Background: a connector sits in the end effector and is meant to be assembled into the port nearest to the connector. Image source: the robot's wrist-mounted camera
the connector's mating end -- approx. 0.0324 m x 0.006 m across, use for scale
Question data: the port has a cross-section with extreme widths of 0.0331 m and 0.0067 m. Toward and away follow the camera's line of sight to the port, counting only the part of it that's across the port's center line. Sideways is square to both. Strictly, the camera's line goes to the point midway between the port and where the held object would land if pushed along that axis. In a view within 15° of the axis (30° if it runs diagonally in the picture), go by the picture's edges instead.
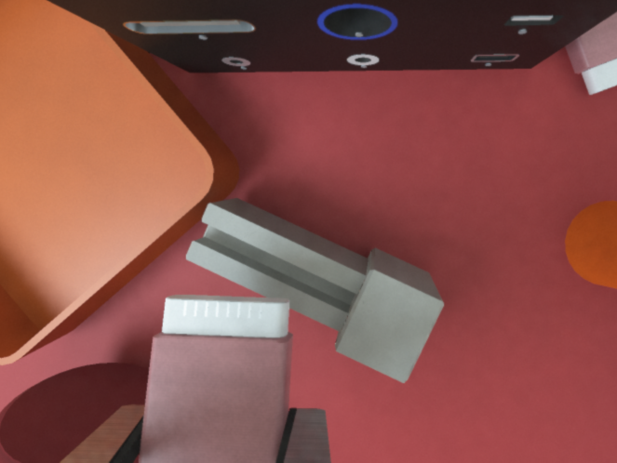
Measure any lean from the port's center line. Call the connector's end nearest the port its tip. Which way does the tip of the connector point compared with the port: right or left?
Right
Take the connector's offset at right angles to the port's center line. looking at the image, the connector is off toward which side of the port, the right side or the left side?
the right side
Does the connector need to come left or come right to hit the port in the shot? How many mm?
Left, 7.9 mm
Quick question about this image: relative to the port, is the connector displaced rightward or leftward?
It's displaced rightward.
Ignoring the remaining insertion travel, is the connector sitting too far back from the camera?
No.
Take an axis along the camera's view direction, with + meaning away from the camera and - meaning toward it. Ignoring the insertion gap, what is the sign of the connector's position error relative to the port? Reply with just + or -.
-
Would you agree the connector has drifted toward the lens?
Yes
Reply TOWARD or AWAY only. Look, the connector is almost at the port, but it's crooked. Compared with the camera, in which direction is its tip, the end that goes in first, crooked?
AWAY
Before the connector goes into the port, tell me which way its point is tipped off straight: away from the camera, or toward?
Away
